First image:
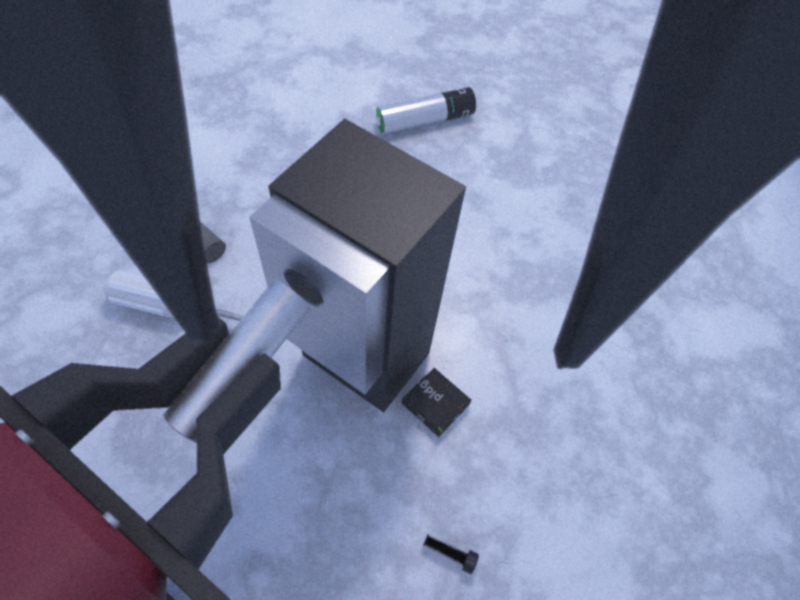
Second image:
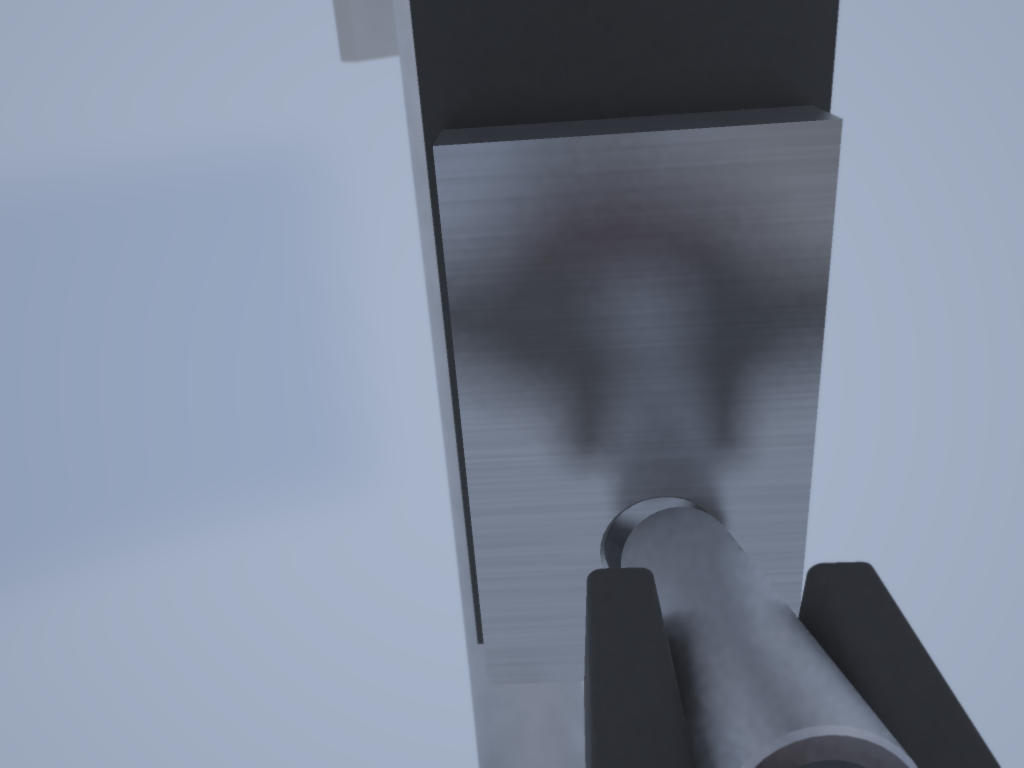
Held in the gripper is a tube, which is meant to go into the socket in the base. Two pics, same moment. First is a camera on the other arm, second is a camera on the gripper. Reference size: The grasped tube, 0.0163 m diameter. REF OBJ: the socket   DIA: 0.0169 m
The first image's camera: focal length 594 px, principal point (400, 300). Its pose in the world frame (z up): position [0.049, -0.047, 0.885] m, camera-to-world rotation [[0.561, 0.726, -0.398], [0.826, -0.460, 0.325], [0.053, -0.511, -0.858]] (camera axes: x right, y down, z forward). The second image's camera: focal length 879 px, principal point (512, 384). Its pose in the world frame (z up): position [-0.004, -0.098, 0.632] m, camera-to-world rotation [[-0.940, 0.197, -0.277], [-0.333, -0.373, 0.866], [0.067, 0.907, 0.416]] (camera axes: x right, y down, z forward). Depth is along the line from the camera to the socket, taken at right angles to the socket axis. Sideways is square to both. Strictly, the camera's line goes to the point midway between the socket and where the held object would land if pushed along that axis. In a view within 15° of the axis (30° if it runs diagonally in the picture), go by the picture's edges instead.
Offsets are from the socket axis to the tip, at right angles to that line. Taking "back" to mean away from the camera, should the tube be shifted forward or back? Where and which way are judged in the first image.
forward

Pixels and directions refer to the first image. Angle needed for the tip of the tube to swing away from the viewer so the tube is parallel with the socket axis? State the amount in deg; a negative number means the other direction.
+15.9

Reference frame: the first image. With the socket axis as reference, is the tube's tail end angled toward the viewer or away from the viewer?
Away

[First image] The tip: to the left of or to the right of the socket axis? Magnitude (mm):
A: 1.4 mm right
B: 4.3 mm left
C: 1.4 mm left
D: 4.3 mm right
C

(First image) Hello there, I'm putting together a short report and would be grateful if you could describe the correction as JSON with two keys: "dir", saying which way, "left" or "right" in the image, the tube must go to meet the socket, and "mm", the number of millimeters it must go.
{"dir": "right", "mm": 1.4}
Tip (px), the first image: (293, 293)
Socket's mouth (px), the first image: (303, 288)
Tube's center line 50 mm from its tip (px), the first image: (198, 410)
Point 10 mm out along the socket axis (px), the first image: (284, 307)
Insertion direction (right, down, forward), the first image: [0.58, -0.68, 0.44]
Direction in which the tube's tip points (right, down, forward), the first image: [0.60, -0.78, 0.17]
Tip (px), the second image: (679, 563)
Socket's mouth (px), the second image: (663, 549)
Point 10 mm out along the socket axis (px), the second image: (674, 594)
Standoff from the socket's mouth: 3.7 mm
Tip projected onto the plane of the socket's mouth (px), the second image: (675, 547)
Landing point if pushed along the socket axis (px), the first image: (300, 286)

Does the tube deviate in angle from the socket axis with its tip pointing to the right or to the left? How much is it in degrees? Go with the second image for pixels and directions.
Left, 5.4°

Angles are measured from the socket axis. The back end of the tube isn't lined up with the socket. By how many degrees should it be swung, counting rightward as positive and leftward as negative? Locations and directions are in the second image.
-5.4°
